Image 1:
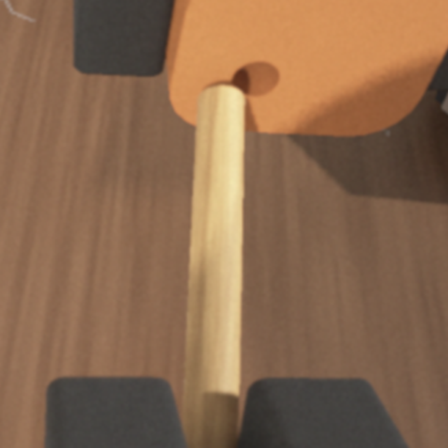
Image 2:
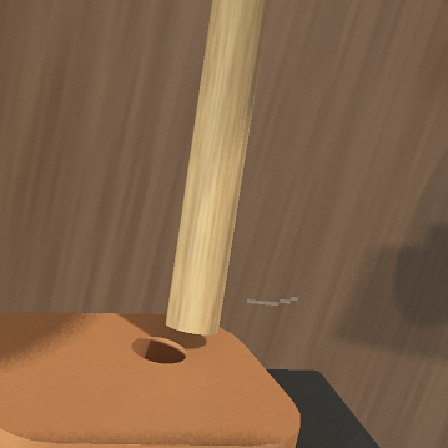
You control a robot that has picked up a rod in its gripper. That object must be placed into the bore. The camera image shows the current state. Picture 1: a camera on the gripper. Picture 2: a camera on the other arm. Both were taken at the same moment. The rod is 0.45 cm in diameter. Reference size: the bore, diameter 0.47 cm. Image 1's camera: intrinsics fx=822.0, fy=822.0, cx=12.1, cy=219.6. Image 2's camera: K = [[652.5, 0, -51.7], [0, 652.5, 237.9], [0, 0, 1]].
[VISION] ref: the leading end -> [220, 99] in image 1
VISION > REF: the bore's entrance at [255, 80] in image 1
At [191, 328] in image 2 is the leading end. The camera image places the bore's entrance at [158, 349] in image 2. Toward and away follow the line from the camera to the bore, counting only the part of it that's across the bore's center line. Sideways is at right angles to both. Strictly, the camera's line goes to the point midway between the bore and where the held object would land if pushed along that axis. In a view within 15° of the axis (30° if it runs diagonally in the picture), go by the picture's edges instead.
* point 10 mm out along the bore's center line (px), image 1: [269, 151]
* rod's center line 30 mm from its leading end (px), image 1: [211, 393]
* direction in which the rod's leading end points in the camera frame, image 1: [0.14, -0.89, 0.44]
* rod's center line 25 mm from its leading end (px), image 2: [233, 46]
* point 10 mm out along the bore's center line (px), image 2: [174, 245]
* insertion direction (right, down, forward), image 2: [-0.02, 0.94, 0.35]
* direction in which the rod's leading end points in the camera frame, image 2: [-0.10, 0.99, 0.12]
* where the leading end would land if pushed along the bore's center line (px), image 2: [189, 341]
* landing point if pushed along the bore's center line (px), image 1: [219, 90]
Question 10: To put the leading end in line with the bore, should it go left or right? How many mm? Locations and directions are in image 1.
right, 3.6 mm
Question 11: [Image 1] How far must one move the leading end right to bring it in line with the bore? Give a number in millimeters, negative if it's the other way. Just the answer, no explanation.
3.6
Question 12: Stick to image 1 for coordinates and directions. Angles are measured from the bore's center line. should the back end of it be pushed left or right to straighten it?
right
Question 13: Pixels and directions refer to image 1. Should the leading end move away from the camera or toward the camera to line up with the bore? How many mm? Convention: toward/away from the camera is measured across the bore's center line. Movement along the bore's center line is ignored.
toward, 0.3 mm
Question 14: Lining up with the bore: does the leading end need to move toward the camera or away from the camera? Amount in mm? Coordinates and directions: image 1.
toward, 0.3 mm
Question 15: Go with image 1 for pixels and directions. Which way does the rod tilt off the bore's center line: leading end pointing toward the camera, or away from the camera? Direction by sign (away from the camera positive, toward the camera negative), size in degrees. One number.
-11
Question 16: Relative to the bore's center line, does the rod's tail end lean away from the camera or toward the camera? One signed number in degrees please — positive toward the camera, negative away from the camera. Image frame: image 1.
-11
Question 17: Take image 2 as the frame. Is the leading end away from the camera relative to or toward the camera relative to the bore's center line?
away
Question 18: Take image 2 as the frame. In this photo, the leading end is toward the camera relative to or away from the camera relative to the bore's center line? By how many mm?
away, 2.6 mm
